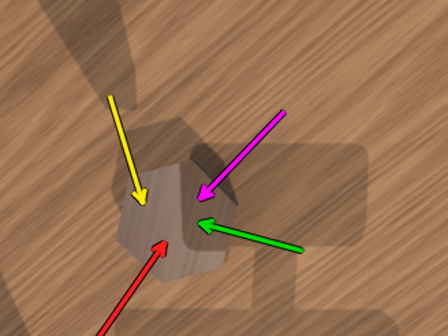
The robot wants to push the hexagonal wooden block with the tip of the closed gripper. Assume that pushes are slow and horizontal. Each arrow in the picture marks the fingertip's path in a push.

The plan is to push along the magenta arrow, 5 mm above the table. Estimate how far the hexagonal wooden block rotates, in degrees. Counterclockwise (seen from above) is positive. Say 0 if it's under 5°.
0
